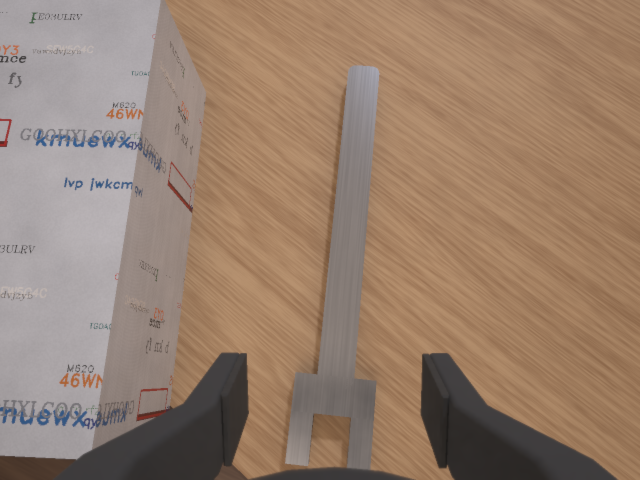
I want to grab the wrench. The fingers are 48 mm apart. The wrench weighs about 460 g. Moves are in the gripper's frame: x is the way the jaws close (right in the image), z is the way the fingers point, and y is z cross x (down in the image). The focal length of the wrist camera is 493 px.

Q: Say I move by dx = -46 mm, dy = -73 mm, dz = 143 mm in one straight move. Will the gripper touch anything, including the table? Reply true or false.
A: true

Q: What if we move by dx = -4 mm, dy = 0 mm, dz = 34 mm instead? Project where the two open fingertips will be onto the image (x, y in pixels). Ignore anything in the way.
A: [253, 338] and [392, 339]
